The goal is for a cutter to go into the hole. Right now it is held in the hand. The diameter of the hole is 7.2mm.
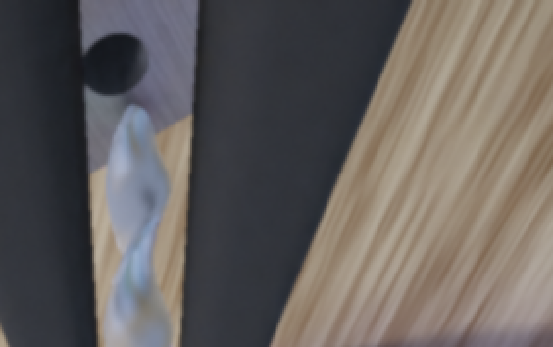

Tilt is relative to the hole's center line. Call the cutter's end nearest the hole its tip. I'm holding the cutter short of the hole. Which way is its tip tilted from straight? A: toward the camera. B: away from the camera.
A

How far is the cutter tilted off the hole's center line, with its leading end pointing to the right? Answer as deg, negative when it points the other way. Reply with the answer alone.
17

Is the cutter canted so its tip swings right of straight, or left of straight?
Right

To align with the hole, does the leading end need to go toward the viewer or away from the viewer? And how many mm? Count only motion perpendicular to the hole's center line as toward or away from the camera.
toward, 7.8 mm
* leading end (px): (138, 127)
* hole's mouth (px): (115, 65)
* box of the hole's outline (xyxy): [80, 32, 149, 96]
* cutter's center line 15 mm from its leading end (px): (138, 246)
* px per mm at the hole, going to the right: 10.0
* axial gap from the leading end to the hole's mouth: 0.8 mm
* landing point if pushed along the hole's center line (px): (137, 123)
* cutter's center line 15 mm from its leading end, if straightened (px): (175, 224)
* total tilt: 18°
